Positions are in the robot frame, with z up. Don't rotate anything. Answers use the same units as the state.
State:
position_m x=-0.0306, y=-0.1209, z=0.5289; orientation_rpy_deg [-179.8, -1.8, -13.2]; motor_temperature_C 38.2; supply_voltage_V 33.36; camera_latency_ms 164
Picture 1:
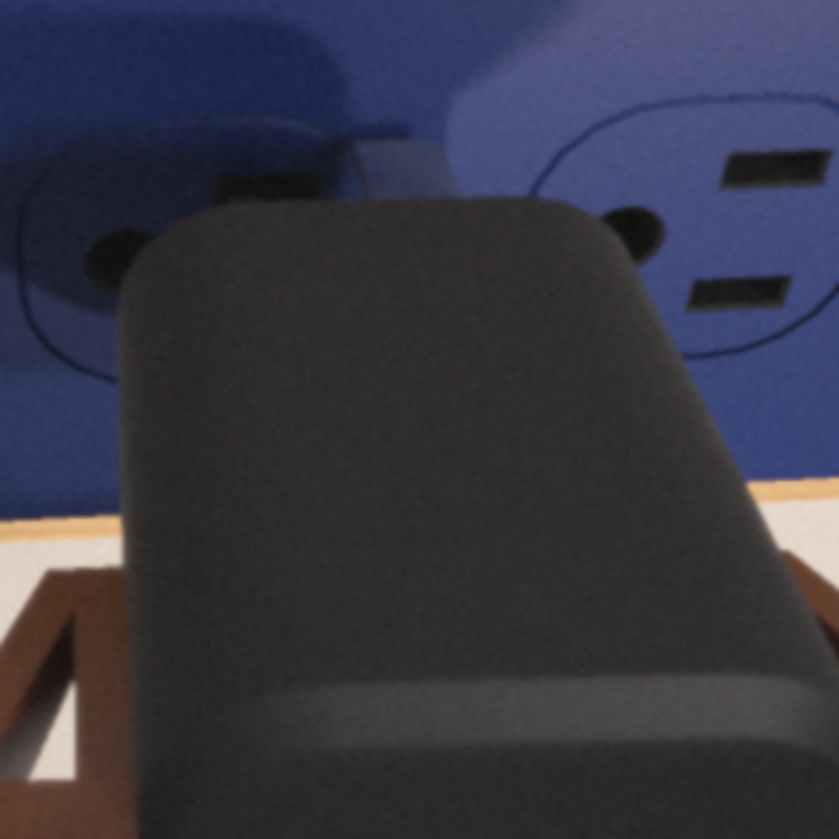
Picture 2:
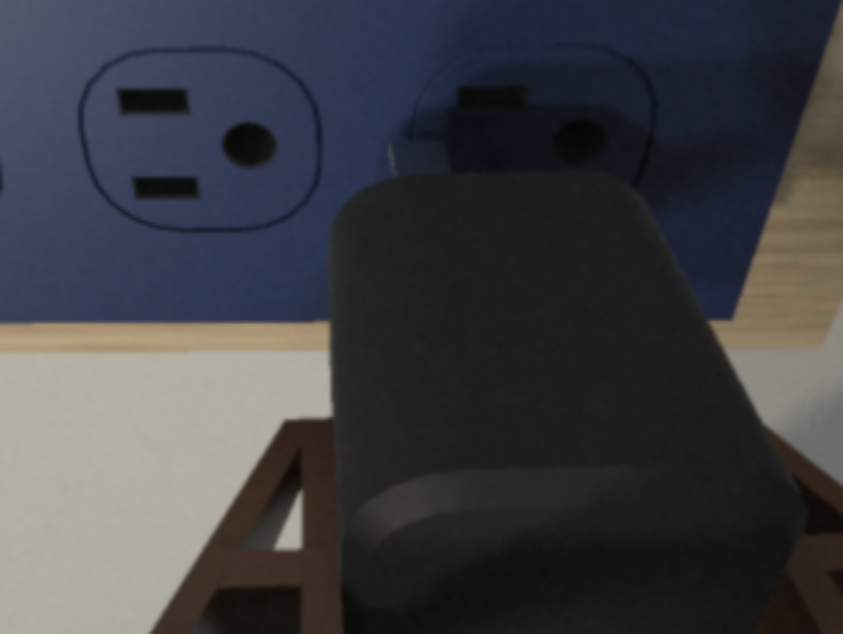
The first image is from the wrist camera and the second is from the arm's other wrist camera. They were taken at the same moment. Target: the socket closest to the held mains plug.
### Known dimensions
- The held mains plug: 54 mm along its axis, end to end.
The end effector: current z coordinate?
0.5289
